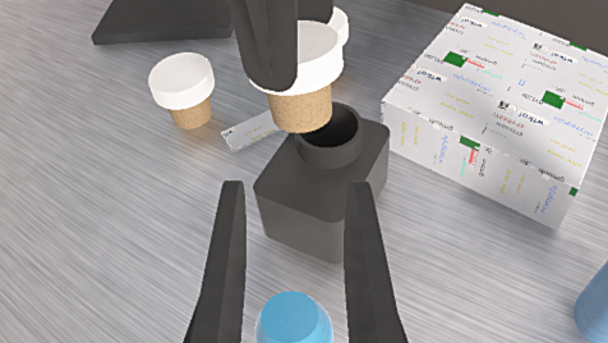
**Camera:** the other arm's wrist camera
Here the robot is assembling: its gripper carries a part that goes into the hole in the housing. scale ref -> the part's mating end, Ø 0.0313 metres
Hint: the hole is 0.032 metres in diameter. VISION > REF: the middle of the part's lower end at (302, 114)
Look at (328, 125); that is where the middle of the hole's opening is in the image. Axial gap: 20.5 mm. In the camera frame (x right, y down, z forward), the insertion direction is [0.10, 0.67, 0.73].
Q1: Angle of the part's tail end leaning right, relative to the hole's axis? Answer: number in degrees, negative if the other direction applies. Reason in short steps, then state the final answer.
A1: Bottom at (302, 114)
20 mm back along its center line: (297, 79)
If it were straight, that would be at (298, 83)
The difference has a component of 1.3 px left
At about 2.16 px/mm, that's 1.3 / 2.16 = 0.6 mm
Its tail end leans asin(0.6 / 20) = 2° that way, so its bottom points right
Final answer: -2

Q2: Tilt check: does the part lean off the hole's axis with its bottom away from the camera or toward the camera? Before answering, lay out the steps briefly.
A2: If it were straight, the part would be seen about 45° from end-on
It's seen about 54° from end-on
Its tail end leans 54 - 45 = 9° away from the camera, so its bottom points toward the camera
Final answer: toward

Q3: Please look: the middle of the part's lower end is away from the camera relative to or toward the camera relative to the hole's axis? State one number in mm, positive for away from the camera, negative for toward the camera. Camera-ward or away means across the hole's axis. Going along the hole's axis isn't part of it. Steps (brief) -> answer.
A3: Bottom at (302, 114), hole at (328, 125)
Gap along the axis ≈ 20.5 mm
Pushed straight in, it lands at (305, 142)
Its miss has a component of 14.8 px toward the camera
Scale that way ≈ 1.4 px/mm
Offset = 14.8 / 1.4 = 10.6 mm
Final answer: -10.6
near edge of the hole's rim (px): (330, 147)
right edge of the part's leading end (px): (331, 110)
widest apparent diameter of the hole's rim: 60 px
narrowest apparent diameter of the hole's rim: 43 px
